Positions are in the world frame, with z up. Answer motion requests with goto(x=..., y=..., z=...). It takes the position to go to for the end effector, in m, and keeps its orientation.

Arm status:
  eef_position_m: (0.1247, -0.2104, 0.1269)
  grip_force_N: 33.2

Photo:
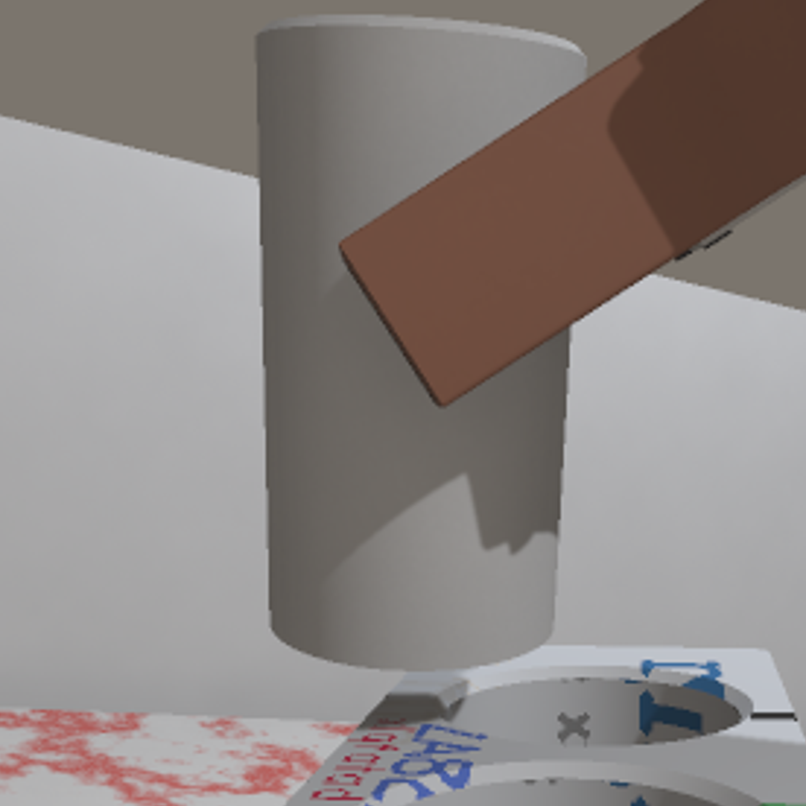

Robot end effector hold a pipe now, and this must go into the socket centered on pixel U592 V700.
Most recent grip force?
33.2 N
